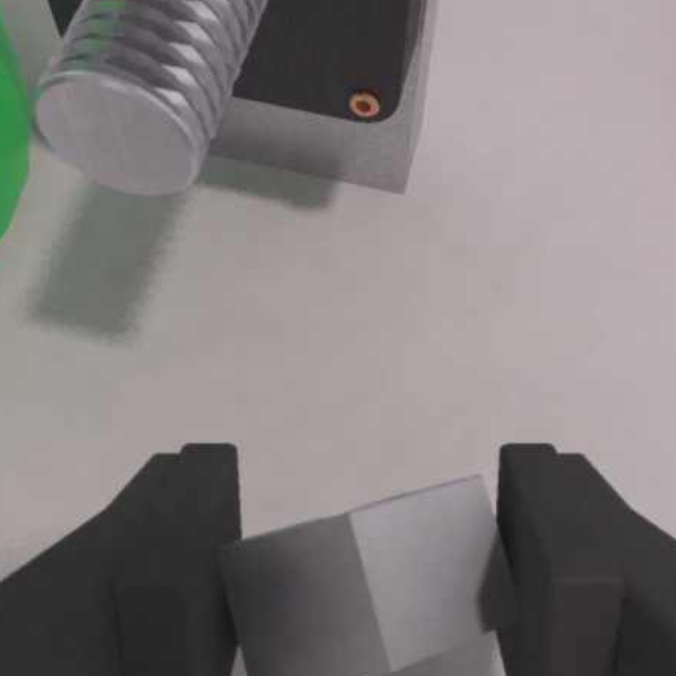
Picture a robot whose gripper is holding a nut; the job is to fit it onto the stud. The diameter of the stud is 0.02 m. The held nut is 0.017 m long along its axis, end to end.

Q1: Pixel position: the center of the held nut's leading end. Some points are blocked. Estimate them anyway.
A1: (350, 509)
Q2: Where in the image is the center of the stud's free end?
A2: (115, 143)
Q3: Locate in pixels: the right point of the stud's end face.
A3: (191, 171)
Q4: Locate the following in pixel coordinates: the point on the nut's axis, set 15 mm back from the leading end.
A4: (382, 627)
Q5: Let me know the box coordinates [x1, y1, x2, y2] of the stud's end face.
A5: [36, 82, 191, 195]
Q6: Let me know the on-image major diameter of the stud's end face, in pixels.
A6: 170 px
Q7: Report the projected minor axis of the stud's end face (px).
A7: 90 px
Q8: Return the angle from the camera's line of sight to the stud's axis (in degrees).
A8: 55 deg
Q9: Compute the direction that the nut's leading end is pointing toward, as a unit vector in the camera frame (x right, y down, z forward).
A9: [-0.27, -0.96, 0.12]
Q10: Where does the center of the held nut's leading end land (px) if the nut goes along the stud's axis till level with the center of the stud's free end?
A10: (395, 326)
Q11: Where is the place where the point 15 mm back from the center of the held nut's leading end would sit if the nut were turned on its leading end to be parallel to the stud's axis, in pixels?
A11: (321, 627)
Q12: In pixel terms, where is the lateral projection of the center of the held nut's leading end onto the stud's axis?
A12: (20, 347)
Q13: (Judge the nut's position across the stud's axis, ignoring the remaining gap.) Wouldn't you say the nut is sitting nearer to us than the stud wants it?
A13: No
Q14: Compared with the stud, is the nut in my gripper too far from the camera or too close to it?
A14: It's too far from the camera.
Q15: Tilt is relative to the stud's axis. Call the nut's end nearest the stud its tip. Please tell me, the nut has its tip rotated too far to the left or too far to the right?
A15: Too far to the left.
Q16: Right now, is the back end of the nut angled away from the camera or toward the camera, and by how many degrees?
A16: Away from the camera, 12 degrees
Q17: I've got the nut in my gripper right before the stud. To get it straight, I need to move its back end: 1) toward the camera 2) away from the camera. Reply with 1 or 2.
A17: 1
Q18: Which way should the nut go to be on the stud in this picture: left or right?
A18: left
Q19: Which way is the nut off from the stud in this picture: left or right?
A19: right
